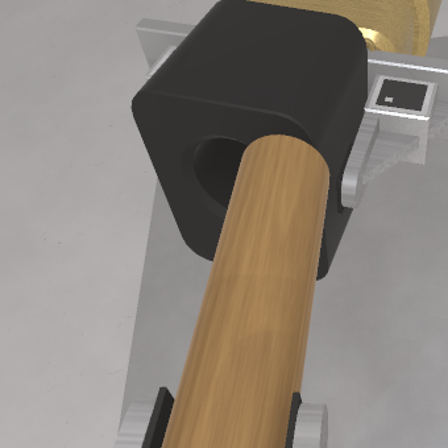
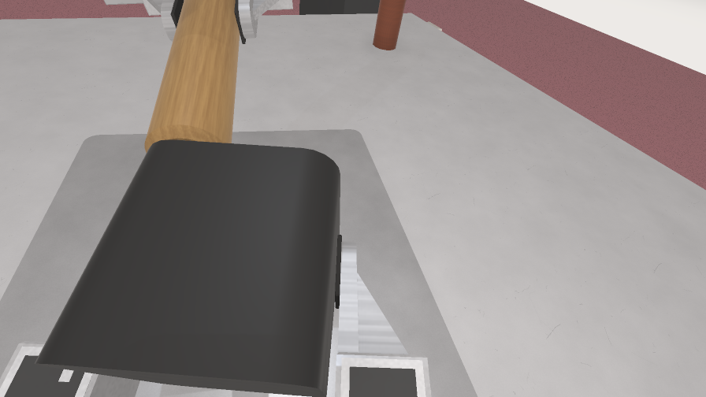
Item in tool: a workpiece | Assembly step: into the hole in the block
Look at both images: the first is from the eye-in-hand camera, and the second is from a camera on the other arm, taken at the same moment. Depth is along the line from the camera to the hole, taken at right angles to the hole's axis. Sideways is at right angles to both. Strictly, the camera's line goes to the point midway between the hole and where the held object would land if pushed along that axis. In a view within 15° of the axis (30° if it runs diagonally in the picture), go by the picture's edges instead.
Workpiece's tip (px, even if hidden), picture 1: (287, 166)
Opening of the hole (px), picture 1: (236, 186)
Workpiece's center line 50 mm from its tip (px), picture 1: (243, 380)
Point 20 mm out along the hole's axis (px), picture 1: (199, 249)
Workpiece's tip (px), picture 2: (188, 160)
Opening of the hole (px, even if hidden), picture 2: (258, 200)
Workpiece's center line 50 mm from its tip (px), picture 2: (208, 38)
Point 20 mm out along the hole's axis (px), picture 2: (273, 141)
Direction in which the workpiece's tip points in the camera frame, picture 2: [0.13, 0.83, -0.54]
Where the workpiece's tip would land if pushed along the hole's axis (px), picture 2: (184, 170)
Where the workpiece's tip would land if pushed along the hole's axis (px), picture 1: (291, 158)
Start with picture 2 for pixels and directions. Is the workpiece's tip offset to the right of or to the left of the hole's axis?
Left
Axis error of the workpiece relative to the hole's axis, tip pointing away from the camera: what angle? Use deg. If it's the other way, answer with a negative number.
-6
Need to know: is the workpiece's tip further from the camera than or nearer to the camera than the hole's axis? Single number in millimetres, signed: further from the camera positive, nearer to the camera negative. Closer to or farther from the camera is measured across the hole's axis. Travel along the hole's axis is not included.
-3.0
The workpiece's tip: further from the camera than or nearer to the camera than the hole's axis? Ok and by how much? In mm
Nearer, 3.0 mm
